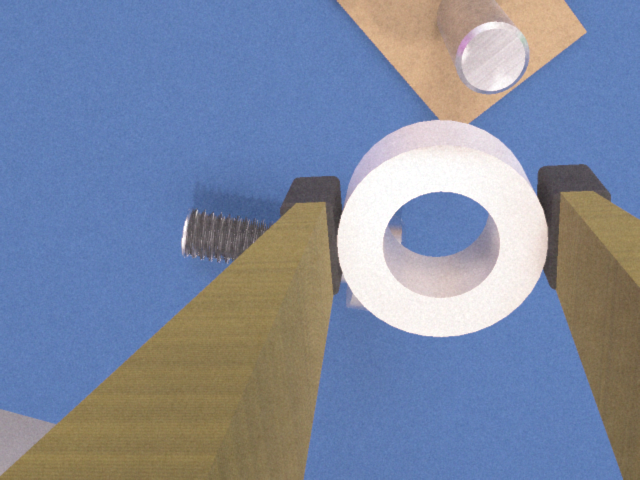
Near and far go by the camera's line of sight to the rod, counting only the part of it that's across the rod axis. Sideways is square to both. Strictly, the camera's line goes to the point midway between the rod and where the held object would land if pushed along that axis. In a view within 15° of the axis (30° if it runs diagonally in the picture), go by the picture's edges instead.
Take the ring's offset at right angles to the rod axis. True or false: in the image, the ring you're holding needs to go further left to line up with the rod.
False
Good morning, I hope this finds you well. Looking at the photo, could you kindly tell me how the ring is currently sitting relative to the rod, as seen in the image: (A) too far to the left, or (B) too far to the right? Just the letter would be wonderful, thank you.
A
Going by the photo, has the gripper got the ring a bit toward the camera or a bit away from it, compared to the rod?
A bit away from the camera, 4.4 mm.
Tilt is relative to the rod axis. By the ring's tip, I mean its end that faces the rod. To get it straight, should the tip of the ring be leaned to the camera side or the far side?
Lean it 8° to the camera side.
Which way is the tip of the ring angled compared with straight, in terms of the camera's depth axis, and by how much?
Away from the camera, 8°
